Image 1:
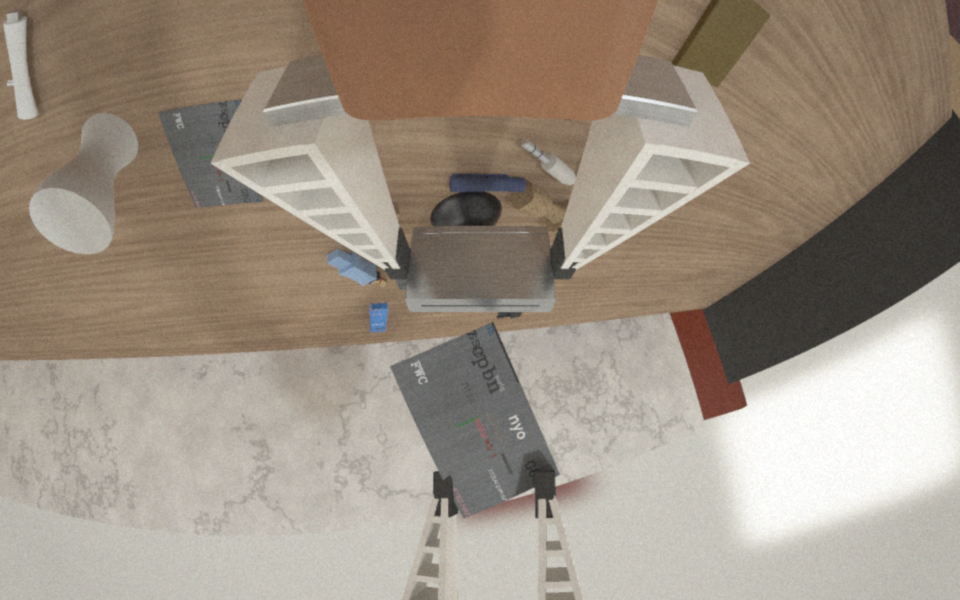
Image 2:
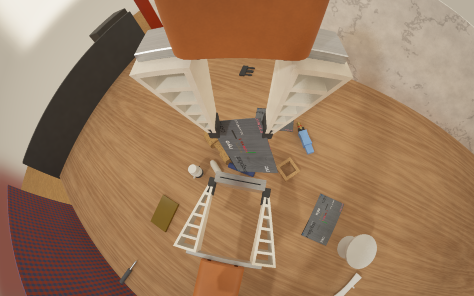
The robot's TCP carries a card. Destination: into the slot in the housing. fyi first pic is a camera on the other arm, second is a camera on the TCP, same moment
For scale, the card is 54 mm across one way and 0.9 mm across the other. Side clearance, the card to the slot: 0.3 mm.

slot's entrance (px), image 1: [480, 305]
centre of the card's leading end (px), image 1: [441, 344]
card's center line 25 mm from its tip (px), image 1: [462, 391]
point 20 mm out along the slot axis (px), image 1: [480, 347]
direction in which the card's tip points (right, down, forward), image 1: [-0.40, -0.91, 0.08]
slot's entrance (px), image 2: [240, 181]
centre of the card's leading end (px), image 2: [257, 172]
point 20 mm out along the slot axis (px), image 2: [240, 178]
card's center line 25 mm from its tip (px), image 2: [251, 160]
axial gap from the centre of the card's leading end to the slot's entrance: 14.1 mm
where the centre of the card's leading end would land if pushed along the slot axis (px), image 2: [256, 174]
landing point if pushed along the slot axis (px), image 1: [442, 316]
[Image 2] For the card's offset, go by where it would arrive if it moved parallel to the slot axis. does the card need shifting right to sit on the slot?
no
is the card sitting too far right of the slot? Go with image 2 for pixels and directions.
yes
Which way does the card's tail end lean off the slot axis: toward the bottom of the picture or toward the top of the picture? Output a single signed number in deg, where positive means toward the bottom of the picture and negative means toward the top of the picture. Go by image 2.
-22.9
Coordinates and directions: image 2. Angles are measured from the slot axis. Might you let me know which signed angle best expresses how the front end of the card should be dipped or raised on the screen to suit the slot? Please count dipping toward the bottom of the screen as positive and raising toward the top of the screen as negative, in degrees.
-22.9°
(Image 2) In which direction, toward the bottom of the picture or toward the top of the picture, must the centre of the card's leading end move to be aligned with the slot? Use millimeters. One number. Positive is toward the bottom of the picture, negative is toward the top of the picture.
9.0
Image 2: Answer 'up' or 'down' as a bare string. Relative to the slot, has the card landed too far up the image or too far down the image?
up
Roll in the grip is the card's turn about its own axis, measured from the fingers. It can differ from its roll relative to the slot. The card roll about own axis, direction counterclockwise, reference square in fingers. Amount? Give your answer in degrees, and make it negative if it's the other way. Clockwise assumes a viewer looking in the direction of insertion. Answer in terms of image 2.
-16.2
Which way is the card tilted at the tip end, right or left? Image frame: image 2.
Right
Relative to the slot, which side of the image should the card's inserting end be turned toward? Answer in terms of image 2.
Left
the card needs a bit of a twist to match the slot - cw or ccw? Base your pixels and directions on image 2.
ccw
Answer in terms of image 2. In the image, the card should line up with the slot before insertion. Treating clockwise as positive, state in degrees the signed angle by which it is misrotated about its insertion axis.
+1.8°
